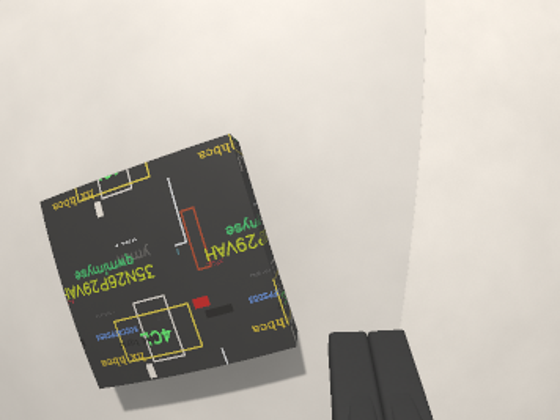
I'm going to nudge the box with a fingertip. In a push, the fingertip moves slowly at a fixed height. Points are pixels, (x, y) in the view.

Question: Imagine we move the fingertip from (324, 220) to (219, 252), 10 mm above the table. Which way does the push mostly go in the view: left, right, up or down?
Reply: left

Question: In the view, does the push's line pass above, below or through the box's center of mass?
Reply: Through it

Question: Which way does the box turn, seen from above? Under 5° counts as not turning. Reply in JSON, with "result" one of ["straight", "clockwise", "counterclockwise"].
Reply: {"result": "straight"}
